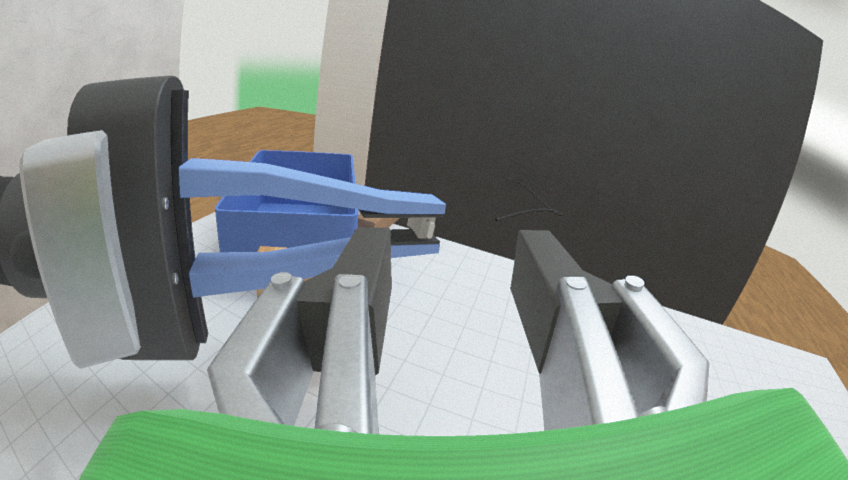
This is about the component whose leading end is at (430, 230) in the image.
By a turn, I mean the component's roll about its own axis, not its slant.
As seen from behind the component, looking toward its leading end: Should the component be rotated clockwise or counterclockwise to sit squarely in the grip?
Clockwise
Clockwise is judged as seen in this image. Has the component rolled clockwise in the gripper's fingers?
Yes
